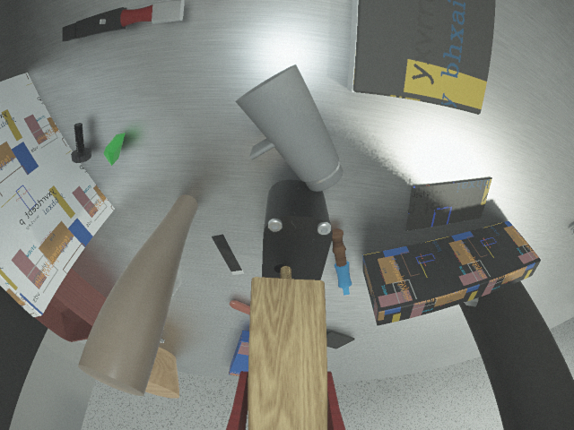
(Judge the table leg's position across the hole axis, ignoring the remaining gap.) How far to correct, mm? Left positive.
2.7 mm
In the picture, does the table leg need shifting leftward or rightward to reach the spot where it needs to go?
It needs shifting leftward.
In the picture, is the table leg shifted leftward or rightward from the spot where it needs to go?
It's shifted rightward.
